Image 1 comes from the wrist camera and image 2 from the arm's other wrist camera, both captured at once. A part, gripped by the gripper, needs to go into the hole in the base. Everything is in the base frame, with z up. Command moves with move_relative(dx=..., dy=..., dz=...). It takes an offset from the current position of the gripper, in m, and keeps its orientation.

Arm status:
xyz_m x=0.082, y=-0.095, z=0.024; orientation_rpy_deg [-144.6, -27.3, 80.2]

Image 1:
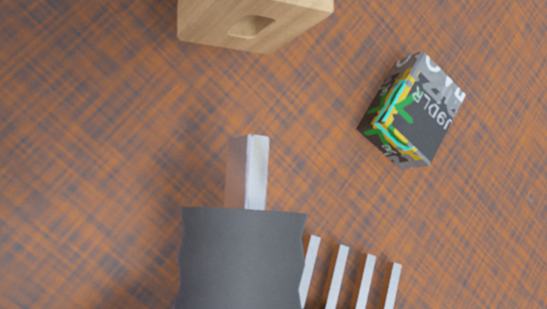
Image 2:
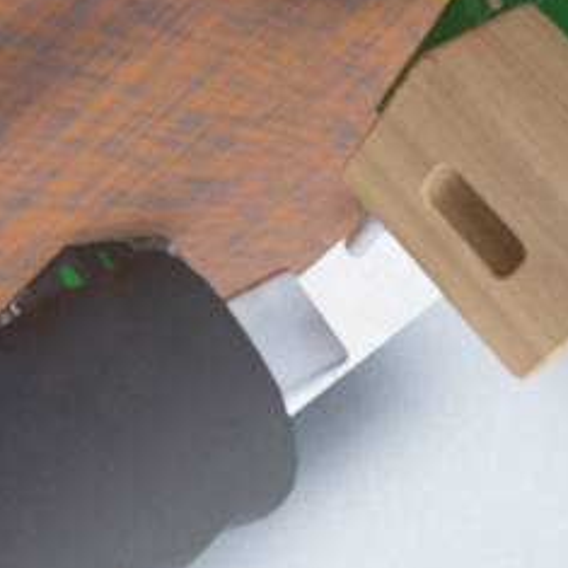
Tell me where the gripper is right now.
x=0.082, y=-0.095, z=0.024
